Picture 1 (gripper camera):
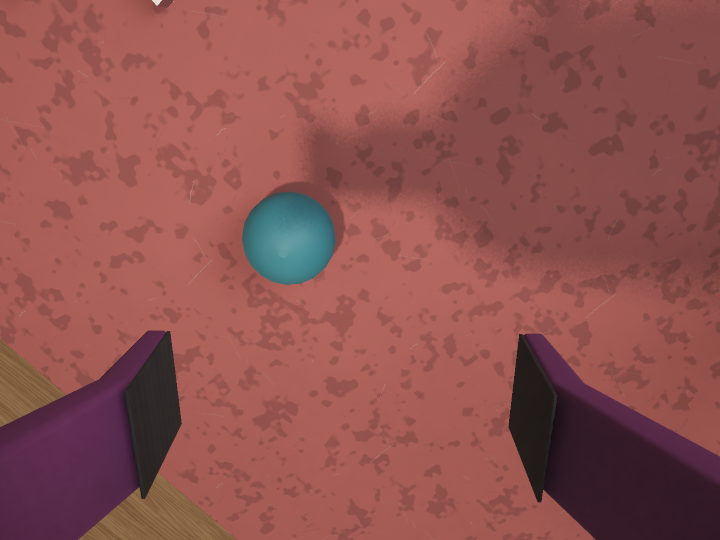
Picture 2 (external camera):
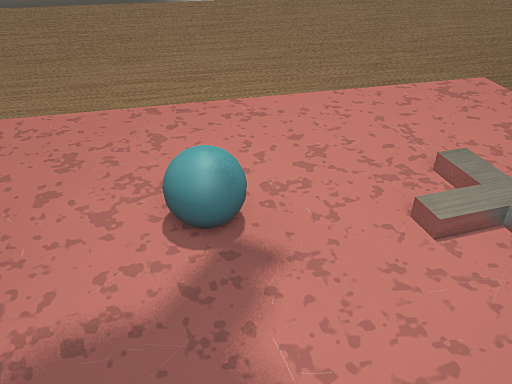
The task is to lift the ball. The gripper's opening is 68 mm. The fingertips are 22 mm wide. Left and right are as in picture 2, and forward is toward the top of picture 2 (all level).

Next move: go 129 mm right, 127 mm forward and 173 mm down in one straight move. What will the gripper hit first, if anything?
Nothing
